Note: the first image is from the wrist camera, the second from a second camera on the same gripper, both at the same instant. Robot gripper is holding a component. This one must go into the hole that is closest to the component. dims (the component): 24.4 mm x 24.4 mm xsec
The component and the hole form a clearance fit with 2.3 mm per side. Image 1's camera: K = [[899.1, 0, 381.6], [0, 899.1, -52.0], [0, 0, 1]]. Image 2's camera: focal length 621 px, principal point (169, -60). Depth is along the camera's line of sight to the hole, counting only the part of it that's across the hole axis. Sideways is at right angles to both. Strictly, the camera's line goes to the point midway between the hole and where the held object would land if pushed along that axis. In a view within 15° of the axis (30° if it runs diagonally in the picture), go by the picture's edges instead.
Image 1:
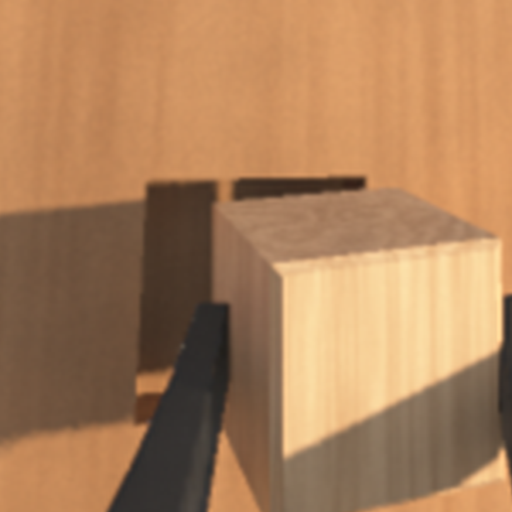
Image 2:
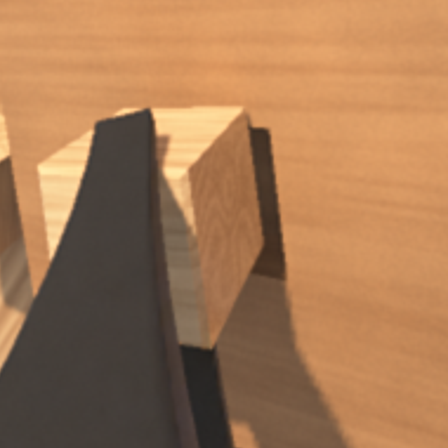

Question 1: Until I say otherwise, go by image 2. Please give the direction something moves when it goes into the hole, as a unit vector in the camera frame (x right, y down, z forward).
[0.47, -0.16, 0.87]
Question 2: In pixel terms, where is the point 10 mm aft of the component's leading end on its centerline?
(171, 194)
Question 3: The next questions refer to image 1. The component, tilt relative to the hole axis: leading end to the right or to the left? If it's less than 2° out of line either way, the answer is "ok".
left
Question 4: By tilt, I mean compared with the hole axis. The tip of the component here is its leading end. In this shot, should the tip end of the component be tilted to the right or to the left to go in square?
It should be tilted to the right.
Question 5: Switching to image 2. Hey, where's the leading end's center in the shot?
(192, 171)
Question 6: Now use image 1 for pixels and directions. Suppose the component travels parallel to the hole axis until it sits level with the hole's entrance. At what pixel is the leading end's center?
(302, 286)
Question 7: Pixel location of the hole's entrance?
(257, 294)
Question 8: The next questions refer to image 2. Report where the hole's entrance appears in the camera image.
(205, 194)
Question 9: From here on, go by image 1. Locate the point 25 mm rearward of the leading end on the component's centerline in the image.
(377, 362)
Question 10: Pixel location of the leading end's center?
(307, 290)
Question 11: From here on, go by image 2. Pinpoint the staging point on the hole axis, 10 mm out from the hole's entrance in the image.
(181, 223)
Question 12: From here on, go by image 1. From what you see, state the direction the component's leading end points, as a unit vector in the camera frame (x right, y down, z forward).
[-0.36, 0.06, 0.93]
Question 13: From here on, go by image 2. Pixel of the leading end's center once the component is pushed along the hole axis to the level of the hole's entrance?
(198, 164)
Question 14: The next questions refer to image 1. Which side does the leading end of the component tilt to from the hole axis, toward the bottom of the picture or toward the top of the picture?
up
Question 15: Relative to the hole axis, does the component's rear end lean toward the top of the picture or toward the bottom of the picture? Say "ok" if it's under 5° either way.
down
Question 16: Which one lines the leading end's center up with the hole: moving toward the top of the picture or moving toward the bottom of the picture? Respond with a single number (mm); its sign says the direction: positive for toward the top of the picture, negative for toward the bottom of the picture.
-0.7
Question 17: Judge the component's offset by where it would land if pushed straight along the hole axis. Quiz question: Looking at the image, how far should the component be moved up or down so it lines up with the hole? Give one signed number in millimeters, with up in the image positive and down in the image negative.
-0.7 mm
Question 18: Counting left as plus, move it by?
6.0 mm
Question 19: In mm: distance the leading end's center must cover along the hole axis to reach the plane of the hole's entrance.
2.9 mm
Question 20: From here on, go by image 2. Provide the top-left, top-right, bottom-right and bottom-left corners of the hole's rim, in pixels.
(131, 115), (269, 128), (288, 281), (150, 252)
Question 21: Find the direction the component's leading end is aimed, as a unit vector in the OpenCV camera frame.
[0.39, -0.05, 0.92]
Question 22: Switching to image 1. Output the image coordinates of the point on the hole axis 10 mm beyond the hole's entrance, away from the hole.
(269, 310)
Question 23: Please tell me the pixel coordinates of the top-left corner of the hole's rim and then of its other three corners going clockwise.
(146, 180), (366, 175), (365, 405), (134, 426)
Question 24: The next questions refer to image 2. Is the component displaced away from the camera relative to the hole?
No
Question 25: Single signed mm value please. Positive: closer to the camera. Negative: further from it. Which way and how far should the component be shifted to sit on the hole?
-3.9
